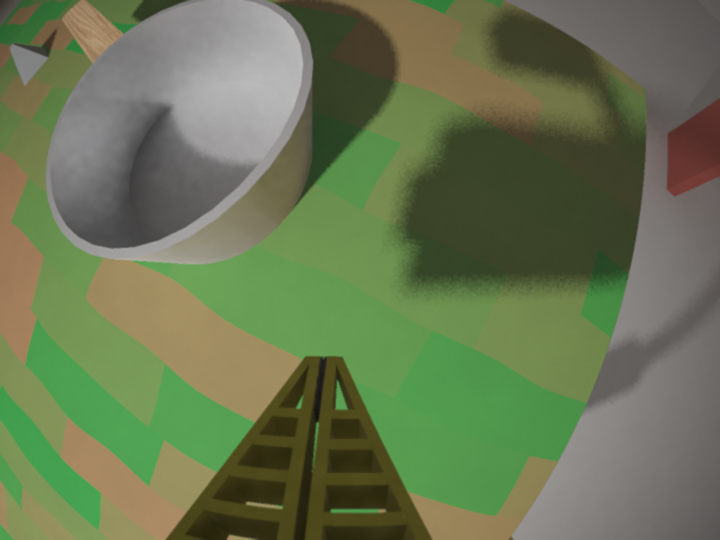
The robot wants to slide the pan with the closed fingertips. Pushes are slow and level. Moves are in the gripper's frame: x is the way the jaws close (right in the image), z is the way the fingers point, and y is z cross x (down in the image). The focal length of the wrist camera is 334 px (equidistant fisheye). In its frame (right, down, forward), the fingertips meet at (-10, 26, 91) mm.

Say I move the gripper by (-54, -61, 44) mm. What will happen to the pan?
It slides along with almost no turn.

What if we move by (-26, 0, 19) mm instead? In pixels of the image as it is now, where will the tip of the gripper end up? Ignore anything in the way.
(252, 321)

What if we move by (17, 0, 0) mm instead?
(383, 362)

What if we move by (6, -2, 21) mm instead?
(346, 314)

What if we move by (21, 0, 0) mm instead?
(399, 362)

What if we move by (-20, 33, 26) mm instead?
(287, 375)

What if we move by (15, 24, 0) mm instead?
(374, 414)
